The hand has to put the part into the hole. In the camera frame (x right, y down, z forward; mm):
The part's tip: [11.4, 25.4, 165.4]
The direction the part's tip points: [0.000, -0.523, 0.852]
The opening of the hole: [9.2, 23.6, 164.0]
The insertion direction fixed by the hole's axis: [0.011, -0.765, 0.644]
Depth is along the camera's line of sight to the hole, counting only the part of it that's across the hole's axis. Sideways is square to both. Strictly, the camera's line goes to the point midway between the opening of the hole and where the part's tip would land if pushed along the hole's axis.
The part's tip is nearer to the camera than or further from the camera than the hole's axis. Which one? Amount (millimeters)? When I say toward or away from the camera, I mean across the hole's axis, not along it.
2.4 mm further
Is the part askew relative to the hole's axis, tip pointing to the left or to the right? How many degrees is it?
1.8° left
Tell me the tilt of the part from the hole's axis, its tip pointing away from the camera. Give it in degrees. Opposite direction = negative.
18.3
